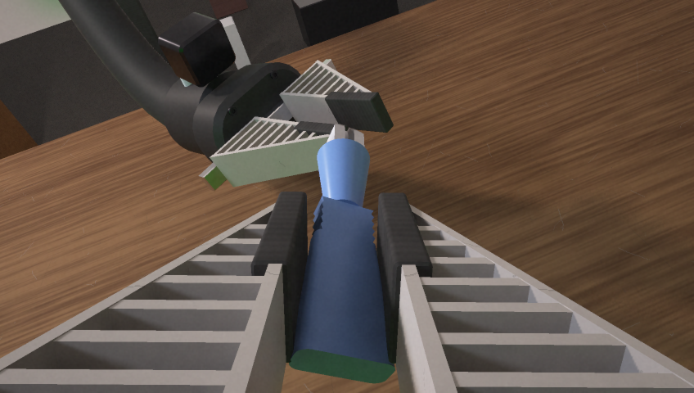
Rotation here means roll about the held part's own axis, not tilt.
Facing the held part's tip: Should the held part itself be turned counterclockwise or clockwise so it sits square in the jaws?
Clockwise
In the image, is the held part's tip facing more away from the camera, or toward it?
Away
